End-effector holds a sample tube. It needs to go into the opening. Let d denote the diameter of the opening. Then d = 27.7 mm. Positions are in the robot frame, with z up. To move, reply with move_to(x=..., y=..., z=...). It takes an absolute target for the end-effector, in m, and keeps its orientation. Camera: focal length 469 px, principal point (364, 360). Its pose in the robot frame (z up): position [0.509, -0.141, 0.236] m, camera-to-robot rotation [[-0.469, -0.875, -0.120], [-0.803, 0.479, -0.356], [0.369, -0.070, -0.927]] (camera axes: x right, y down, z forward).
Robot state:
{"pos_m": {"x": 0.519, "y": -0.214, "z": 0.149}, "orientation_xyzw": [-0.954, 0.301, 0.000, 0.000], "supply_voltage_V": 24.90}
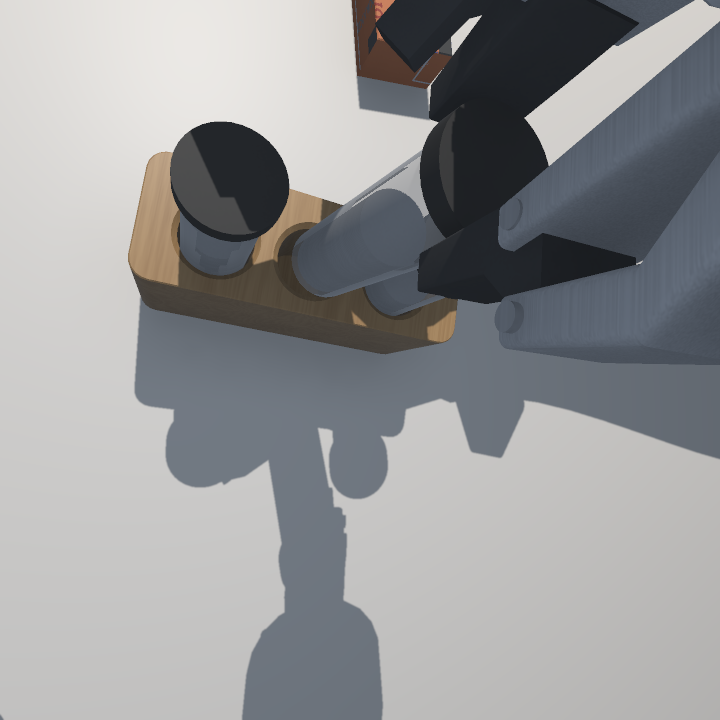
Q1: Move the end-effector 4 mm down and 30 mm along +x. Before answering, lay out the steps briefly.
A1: Now at {"x": 0.519, "y": -0.214, "z": 0.149}
Move by {"x": 0.030, "y": 0.000, "z": -0.004}
x: 0.519 + 0.030 = 0.549
y: -0.214 + 0.000 = -0.214
z: 0.149 - 0.004 = 0.145
=> move_to(x=0.549, y=-0.214, z=0.145)
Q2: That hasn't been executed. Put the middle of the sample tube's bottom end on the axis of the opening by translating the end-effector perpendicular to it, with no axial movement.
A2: move_to(x=0.522, y=-0.215, z=0.149)
